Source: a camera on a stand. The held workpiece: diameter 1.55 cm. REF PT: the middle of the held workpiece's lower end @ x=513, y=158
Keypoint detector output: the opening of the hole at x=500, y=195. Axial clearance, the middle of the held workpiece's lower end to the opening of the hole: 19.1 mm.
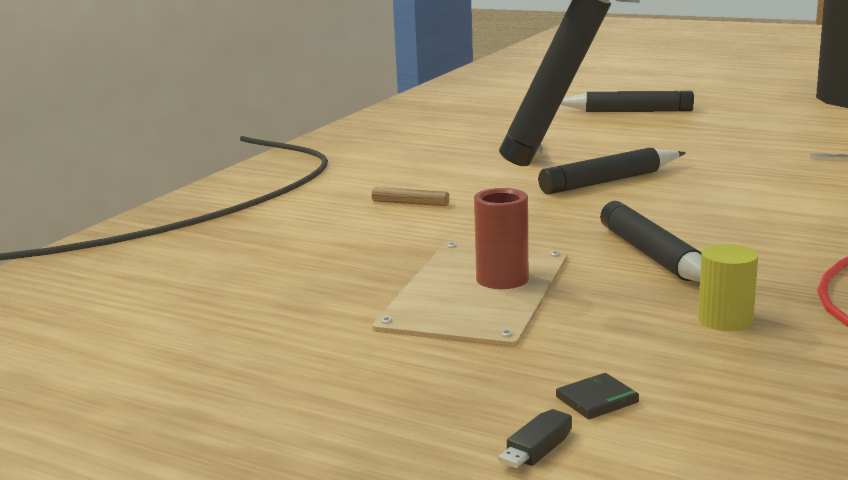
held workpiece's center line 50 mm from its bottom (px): x=563, y=57
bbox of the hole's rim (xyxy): [482, 190, 519, 201]
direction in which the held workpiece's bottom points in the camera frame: [-0.40, 0.83, 0.39]
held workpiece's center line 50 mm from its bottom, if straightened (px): x=511, y=46
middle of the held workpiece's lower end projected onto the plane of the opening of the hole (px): x=514, y=199
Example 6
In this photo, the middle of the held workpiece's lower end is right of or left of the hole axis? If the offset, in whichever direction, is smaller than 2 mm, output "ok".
right
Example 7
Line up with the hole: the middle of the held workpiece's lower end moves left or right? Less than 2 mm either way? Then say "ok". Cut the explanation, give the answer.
left
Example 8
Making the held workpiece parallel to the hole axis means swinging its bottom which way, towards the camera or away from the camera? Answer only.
towards
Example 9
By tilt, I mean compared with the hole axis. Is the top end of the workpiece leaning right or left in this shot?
Right.
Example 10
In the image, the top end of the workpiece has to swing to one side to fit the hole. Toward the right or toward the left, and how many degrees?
Toward the left, 26°
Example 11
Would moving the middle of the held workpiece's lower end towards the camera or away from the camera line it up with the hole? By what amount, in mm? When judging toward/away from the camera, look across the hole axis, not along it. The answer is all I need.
away, 5.5 mm
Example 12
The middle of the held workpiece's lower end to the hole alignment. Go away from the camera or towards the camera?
away
